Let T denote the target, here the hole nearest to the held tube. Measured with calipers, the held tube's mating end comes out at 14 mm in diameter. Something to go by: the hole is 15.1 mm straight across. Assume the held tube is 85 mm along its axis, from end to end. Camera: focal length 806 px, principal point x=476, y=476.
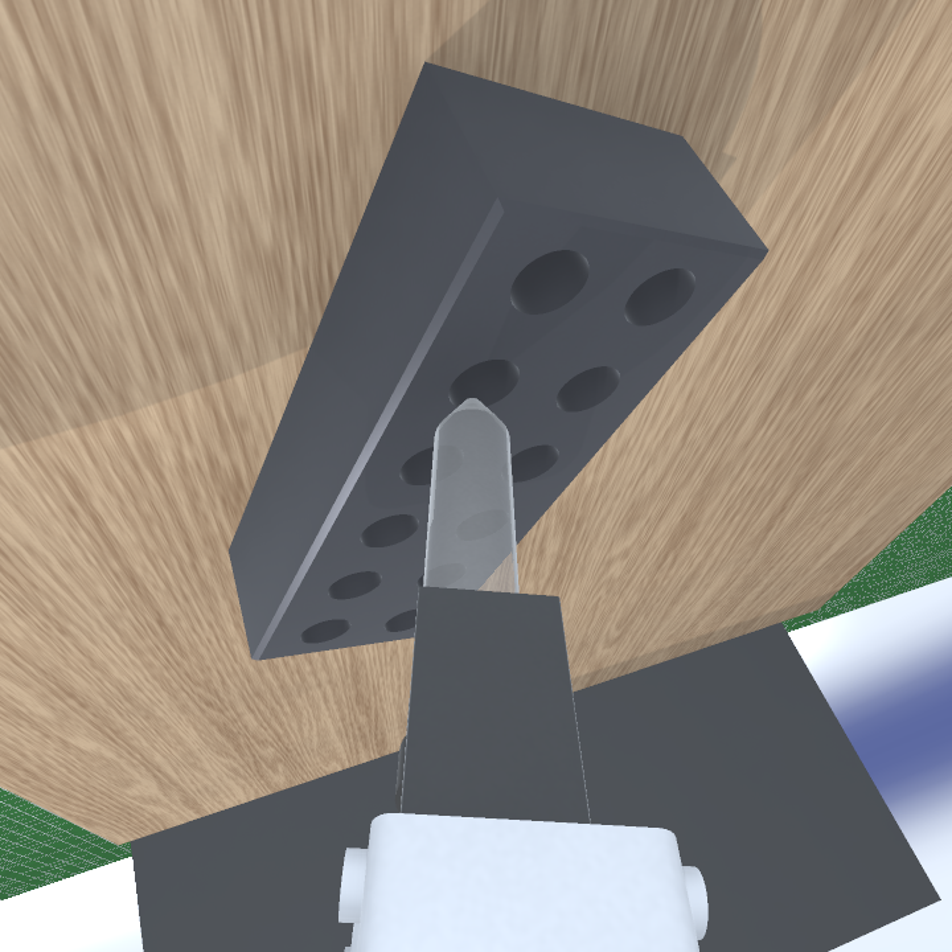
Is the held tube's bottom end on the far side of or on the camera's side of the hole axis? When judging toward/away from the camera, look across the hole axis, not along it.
Camera's side
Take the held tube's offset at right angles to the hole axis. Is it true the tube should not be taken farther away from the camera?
No
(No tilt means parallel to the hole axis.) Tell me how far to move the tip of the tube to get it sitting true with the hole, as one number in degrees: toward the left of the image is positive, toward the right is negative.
12°
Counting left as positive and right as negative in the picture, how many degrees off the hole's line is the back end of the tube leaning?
12°
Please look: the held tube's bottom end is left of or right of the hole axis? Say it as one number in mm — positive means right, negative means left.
-3.8
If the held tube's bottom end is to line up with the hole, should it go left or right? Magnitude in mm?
Right, 3.8 mm
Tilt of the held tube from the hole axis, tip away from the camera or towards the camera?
Away
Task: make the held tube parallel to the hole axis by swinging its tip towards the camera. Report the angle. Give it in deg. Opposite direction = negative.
27
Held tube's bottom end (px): x=472, y=405
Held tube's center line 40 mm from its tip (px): x=471, y=539
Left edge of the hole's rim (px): x=450, y=400
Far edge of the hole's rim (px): x=492, y=404
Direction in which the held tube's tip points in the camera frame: [0.00, -0.60, 0.80]
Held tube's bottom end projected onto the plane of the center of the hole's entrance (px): x=465, y=388
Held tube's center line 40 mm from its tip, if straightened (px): x=548, y=582
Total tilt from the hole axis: 29°
